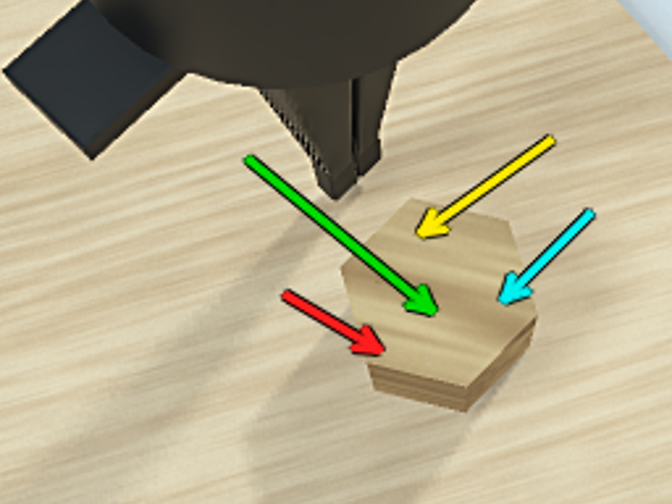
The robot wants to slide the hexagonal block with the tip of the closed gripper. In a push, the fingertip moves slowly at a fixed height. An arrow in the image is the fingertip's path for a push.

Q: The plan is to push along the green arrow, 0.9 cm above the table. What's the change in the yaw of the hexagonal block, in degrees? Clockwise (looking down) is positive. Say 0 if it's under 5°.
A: 0
